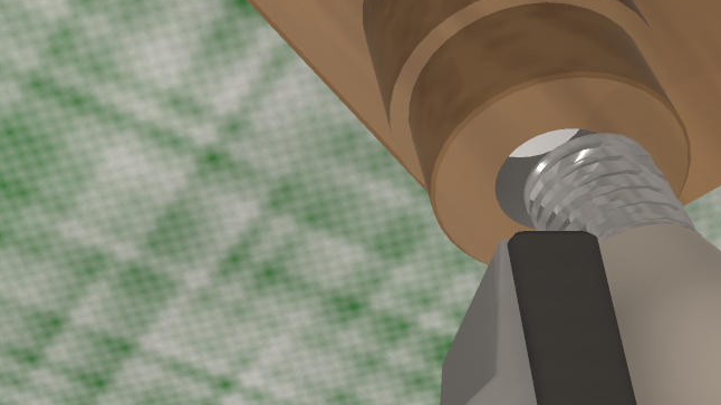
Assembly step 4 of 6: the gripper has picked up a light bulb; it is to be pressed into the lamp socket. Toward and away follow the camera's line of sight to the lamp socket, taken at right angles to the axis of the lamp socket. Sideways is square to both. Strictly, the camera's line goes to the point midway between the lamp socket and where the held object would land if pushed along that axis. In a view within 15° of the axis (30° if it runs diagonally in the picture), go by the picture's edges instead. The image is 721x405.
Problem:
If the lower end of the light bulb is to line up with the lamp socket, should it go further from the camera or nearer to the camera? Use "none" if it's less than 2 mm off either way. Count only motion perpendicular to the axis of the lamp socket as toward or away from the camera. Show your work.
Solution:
Leading end at (585, 179), lamp socket at (560, 180)
Gap along the axis ≈ 7.0 mm
Pushed straight in, it lands at (564, 133)
Its miss has a component of 42.2 px nearer to the camera
Scale that way ≈ 7.98 px/mm
Offset = 42.2 / 7.98 = 5.3 mm
So: further
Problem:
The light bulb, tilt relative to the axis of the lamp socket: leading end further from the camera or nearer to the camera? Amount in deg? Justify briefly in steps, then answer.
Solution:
Leading end at (585, 179)
20 mm back along its center line: (679, 351)
If it were straight, that would be at (660, 342)
The difference has a component of 16.7 px further from the camera
At about 8.84 px/mm, that's 16.7 / 8.84 = 1.9 mm
Its rear end leans asin(1.9 / 20) = 5° that way, so its leading end points nearer to the camera
So: 5° nearer
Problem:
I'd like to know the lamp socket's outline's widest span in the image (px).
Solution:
134
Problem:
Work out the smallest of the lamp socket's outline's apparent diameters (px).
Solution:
97
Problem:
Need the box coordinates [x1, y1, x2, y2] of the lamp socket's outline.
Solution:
[495, 128, 625, 230]
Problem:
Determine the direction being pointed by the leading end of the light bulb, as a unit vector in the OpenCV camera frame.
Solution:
[-0.09, -0.60, 0.79]
